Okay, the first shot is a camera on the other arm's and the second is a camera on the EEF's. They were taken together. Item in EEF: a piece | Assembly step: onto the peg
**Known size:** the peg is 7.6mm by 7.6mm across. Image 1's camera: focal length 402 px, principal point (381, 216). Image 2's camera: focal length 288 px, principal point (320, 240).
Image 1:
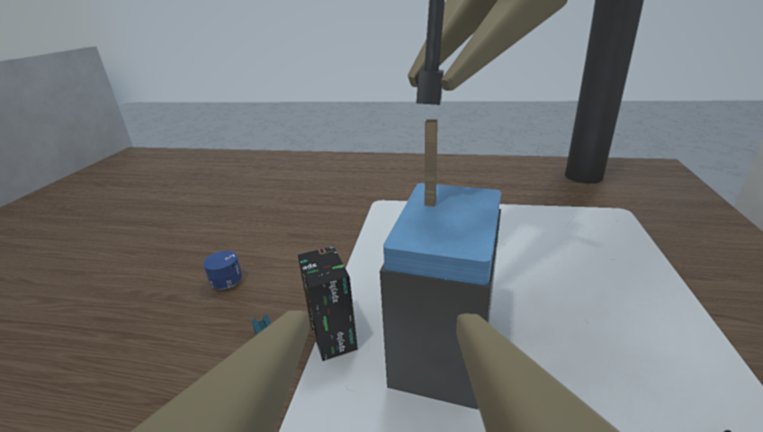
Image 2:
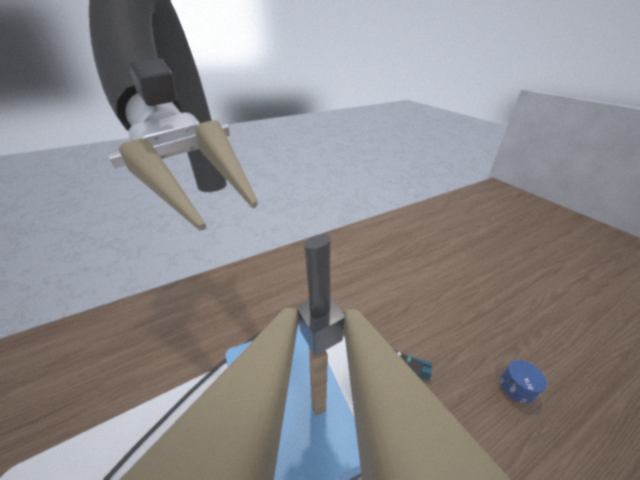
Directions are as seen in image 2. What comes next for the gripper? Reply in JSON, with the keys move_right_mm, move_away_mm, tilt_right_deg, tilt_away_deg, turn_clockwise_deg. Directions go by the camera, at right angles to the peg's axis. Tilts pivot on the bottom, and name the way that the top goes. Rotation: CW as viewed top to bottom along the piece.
{"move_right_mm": -1.5, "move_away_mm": -0.8, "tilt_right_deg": 1, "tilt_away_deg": 5, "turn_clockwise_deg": 7}

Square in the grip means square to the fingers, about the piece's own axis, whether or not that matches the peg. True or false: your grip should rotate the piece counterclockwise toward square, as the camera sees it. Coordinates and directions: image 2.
False

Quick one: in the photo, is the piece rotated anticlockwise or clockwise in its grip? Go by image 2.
It's rotated anticlockwise in its grip.
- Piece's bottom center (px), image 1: (428, 102)
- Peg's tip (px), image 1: (431, 120)
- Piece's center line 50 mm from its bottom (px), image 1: (435, 20)
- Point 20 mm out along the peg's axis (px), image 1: (431, 91)
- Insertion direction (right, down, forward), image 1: [0.05, 0.87, 0.49]
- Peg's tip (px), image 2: (318, 351)
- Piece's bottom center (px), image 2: (321, 335)
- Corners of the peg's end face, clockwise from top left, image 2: (308, 347), (322, 342), (328, 354), (314, 360)
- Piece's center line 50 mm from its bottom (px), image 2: (318, 265)
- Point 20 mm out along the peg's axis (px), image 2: (318, 326)
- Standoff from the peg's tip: 1.2 cm
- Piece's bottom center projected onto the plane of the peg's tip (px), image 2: (321, 349)
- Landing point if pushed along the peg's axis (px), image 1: (428, 120)

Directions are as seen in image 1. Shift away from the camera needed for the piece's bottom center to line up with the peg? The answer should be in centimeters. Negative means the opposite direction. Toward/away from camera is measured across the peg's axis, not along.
0.0
